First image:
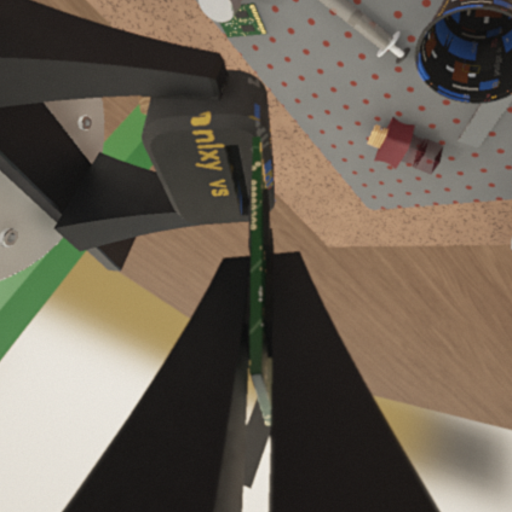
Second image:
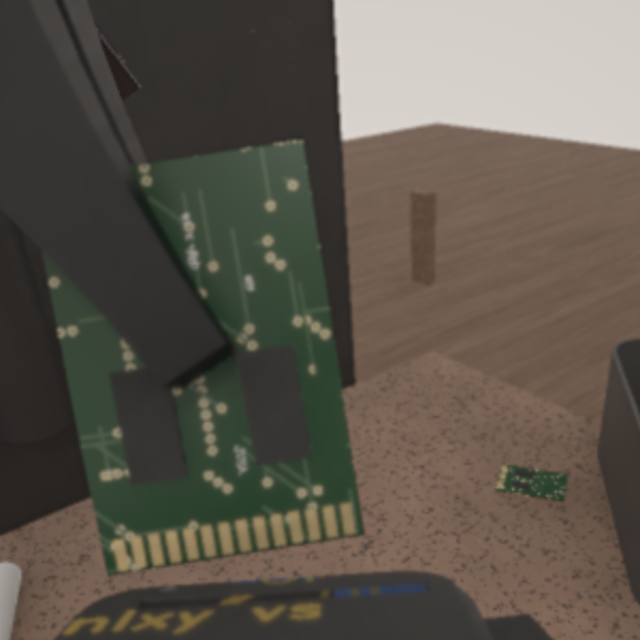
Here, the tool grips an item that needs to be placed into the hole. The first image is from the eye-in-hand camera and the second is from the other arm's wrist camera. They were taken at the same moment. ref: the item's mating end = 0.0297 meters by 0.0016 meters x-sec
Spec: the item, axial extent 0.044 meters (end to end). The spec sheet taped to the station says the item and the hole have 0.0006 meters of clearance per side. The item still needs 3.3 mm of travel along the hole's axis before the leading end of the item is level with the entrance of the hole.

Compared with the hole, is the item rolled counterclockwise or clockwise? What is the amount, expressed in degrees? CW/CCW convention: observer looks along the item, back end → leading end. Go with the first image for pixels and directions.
0 degrees
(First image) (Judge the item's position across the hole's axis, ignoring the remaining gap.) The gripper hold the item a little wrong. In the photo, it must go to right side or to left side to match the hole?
Left side
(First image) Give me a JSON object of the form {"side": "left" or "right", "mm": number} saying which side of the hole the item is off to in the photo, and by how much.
{"side": "right", "mm": 5.1}
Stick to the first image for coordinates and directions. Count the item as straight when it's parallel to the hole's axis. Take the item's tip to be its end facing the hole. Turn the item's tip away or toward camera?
toward
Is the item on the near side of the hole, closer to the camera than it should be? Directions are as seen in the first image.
Yes
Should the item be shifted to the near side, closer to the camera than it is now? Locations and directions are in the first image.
No
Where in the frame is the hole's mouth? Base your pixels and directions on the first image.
(240, 185)
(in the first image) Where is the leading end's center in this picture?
(262, 182)
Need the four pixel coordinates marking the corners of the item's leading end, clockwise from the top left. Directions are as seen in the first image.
(252, 136), (260, 135), (269, 218), (263, 219)
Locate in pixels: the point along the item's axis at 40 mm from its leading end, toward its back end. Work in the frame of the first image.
(264, 374)
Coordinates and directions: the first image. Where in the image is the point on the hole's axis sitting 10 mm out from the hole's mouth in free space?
(239, 221)
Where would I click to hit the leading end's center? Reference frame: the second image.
(237, 553)
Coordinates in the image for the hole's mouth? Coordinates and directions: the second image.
(284, 595)
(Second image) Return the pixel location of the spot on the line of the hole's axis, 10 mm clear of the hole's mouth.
(277, 504)
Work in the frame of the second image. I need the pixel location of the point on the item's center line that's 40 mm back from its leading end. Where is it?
(174, 200)
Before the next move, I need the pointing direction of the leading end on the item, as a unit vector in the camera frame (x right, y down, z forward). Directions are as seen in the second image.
[0.15, 0.98, 0.11]
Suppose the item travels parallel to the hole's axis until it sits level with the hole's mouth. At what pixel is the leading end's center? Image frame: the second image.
(239, 581)
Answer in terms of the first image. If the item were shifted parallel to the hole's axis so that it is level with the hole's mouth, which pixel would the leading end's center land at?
(262, 170)
